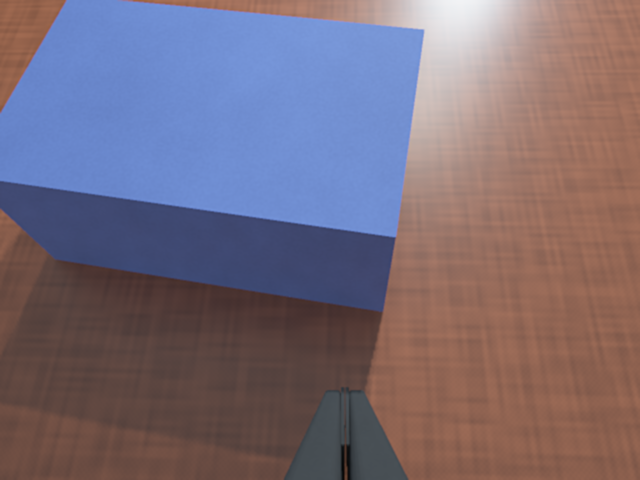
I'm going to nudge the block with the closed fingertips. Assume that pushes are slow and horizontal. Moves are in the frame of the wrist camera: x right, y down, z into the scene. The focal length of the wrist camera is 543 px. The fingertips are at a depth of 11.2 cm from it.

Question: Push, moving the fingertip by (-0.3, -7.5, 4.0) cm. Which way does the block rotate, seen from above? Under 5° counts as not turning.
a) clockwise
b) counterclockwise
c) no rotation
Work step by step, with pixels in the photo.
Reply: The push goes from (345, 416) to (329, 101).
In the photo, it goes mostly up.
The center of mass is at (225, 153). Projected to the push's height, it's at (224, 148).
The push's line passes right of the center of mass.
Pushing up, right of the center of mass, turns it counterclockwise.
Answer: b
